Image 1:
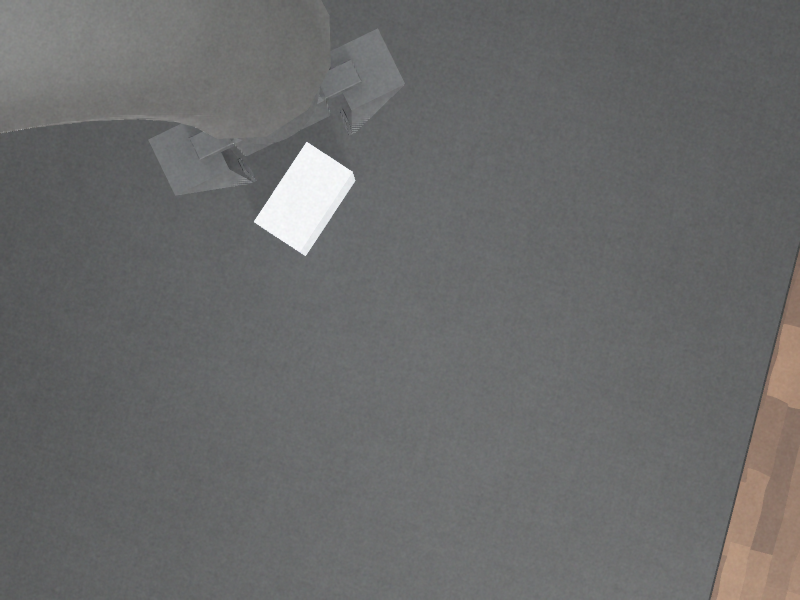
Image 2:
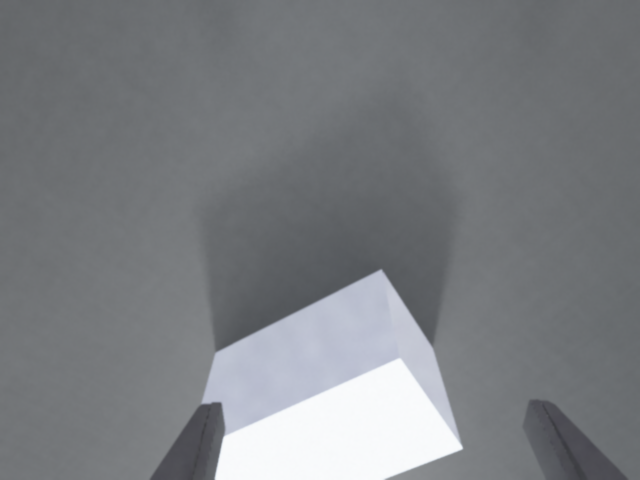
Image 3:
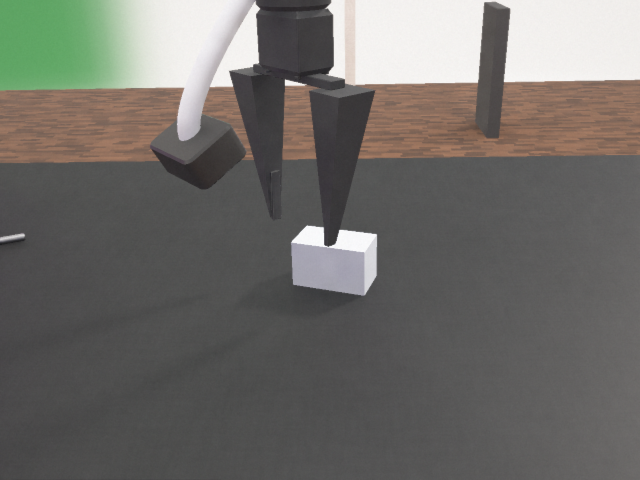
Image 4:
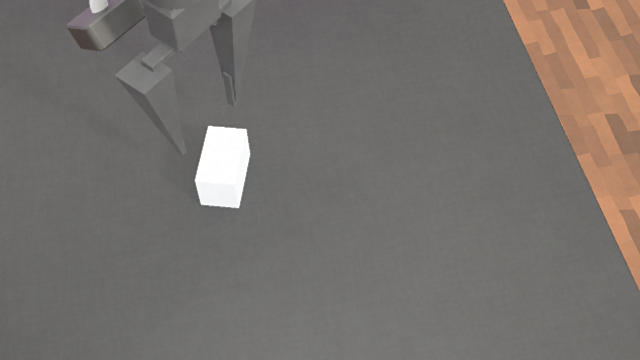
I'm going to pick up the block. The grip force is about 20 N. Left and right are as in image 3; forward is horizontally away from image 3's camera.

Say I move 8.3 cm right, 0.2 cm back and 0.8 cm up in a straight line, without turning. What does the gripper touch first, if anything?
Nothing
